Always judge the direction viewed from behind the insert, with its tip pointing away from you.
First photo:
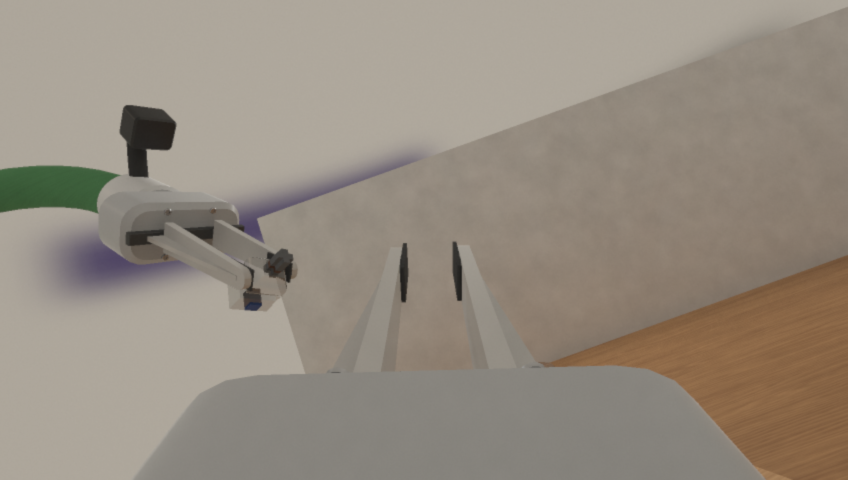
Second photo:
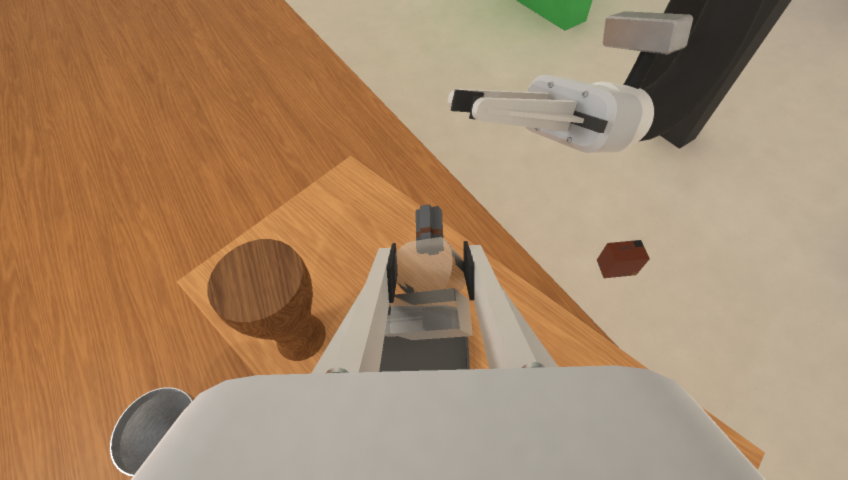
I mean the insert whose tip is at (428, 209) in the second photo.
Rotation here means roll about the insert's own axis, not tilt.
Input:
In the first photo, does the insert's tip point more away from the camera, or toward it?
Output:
Toward

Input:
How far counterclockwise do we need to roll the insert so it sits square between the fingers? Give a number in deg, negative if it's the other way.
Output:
-19

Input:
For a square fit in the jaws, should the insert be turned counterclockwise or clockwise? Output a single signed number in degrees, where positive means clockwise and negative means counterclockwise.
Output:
19
